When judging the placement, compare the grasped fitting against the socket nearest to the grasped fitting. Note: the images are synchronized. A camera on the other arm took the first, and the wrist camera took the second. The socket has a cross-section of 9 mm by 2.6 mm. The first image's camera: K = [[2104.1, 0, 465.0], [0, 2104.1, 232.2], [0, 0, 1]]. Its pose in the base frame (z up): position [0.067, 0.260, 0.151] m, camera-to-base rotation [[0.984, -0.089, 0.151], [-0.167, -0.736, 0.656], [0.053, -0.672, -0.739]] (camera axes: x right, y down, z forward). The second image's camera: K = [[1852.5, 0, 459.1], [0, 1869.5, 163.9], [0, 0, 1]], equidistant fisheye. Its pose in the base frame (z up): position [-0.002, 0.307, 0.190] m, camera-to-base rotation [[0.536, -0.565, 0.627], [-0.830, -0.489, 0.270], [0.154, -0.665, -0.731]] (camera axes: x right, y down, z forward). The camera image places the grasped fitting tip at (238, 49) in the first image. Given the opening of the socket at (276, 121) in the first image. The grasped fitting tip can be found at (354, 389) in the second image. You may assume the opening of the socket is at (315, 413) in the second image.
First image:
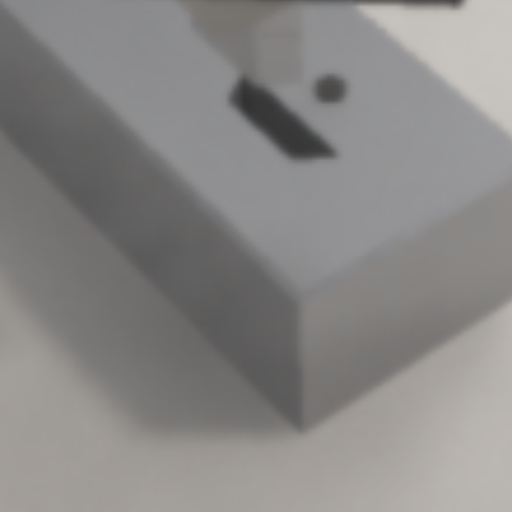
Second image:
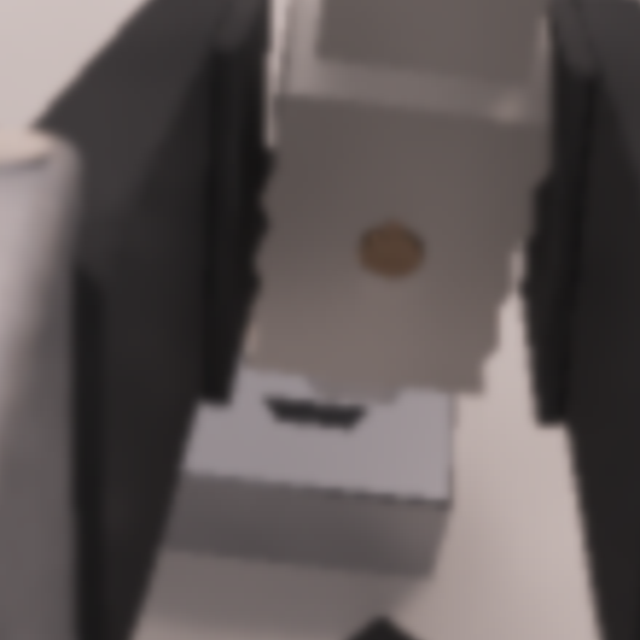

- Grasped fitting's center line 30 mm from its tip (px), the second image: (405, 122)
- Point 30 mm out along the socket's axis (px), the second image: (355, 171)
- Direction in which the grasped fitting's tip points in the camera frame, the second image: [-0.15, 0.66, 0.73]
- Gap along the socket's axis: 10 mm
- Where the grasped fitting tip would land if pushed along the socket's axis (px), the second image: (341, 459)
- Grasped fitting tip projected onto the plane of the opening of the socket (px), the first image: (243, 176)

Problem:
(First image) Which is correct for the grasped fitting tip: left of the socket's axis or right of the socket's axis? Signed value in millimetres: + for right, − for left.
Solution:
-2

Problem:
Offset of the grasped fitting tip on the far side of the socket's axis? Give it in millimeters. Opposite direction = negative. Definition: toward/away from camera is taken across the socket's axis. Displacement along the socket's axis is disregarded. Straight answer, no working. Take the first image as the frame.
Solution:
-4

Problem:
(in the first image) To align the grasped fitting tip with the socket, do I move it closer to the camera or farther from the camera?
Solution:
Farther

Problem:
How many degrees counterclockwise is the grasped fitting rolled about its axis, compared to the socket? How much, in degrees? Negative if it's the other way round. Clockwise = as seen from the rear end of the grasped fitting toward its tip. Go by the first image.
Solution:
0.0
